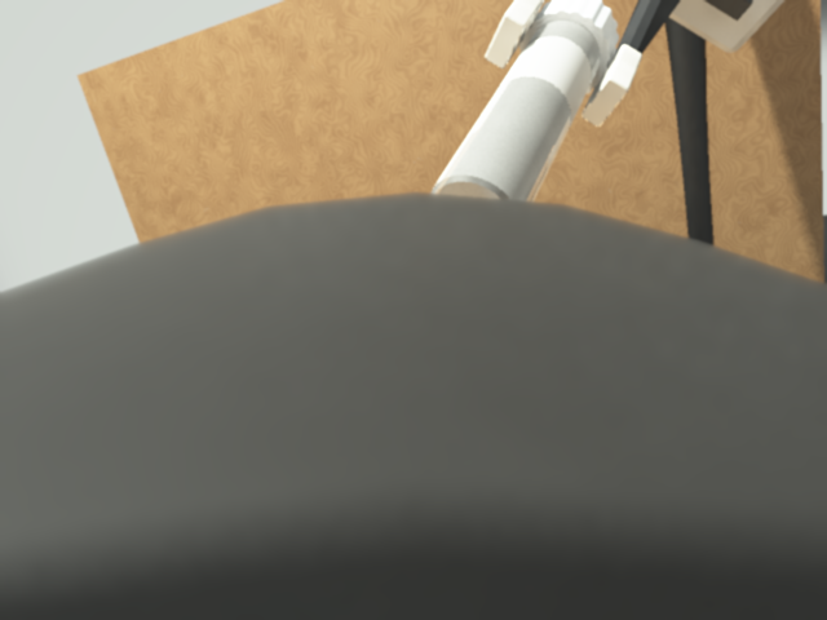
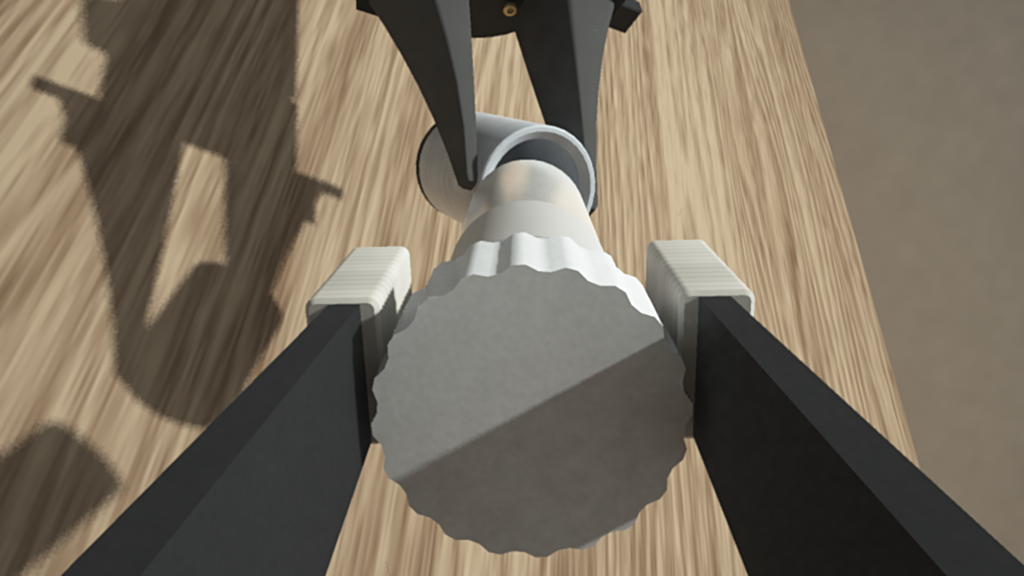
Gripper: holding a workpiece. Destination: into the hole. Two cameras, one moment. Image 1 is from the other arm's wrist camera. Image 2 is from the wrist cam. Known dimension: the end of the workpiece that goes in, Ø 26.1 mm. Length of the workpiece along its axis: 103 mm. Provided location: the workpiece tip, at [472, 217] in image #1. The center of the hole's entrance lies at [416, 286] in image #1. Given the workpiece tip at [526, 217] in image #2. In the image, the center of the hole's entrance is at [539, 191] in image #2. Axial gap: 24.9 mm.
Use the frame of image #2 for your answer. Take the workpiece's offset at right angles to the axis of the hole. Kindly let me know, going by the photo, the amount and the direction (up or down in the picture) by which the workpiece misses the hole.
Down, 7 mm
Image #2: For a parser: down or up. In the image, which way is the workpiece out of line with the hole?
down
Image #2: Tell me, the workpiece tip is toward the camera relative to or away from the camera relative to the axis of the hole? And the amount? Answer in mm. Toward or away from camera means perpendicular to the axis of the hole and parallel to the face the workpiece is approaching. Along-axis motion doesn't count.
toward, 14 mm
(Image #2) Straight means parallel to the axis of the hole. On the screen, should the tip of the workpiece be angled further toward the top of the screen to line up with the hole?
No
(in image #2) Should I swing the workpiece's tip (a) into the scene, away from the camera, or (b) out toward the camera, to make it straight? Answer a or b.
b
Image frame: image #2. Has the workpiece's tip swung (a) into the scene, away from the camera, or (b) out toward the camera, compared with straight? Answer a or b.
a
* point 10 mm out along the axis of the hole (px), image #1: [416, 252]
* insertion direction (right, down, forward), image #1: [0.00, 0.88, -0.48]
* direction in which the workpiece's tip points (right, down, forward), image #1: [-0.42, 0.74, -0.53]
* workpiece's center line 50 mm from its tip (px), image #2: [528, 277]
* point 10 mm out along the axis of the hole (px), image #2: [557, 198]
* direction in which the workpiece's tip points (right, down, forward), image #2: [0.02, -0.29, 0.96]
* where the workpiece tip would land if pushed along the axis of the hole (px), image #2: [483, 198]
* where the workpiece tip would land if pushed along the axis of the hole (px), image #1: [477, 296]
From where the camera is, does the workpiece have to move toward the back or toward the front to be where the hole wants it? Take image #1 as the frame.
front
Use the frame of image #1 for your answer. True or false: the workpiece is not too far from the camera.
False
